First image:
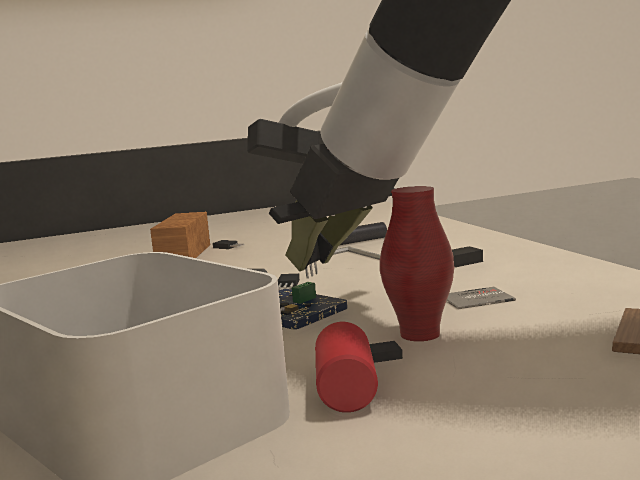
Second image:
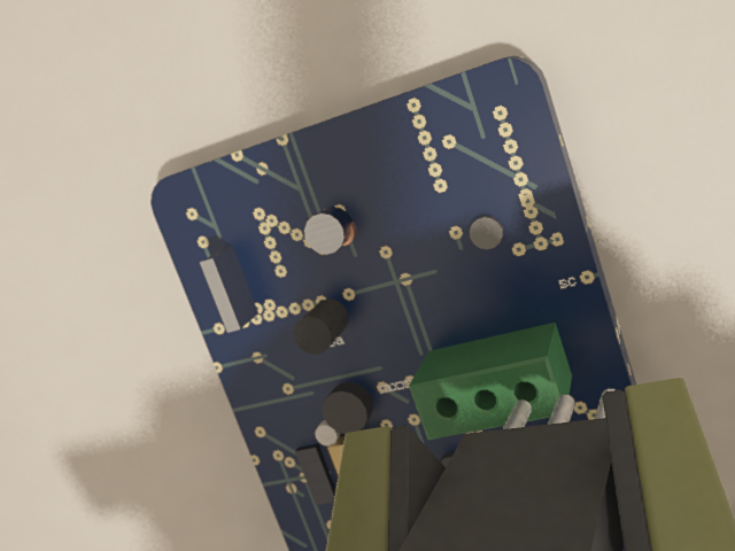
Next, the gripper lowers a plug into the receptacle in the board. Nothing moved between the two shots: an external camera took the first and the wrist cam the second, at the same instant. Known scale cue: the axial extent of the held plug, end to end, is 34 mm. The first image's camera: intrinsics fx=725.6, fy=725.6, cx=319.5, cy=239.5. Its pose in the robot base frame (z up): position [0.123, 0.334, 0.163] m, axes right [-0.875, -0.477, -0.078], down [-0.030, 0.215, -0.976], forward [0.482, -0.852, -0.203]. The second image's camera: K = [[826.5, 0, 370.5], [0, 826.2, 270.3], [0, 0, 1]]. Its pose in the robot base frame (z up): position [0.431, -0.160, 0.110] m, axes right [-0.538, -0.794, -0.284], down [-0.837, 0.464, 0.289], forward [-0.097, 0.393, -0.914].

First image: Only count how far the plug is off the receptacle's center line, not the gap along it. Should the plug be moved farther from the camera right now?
No

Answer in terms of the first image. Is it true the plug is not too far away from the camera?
No

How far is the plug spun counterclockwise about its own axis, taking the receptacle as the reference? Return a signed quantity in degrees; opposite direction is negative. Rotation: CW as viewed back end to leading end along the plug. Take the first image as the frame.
-2

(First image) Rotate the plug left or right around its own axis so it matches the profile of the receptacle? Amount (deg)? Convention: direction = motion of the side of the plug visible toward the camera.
2° right

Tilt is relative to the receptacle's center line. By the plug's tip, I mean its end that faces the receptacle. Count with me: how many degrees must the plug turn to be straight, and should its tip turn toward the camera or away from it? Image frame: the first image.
4 degrees, toward the camera.

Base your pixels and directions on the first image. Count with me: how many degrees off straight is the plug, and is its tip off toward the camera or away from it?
4 degrees, away from the camera.
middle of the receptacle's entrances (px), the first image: [303, 284]
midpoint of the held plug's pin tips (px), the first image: [312, 276]
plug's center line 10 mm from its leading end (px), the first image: [310, 263]
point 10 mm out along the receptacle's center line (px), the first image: [302, 272]
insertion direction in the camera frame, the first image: [0.08, 0.98, 0.20]
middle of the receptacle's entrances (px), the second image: [484, 401]
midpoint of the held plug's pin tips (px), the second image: [565, 402]
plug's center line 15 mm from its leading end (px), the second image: [540, 471]
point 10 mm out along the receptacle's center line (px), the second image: [470, 439]
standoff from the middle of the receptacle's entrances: 4.5 mm
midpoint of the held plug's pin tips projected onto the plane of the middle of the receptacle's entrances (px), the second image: [568, 385]
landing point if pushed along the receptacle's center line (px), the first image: [312, 281]
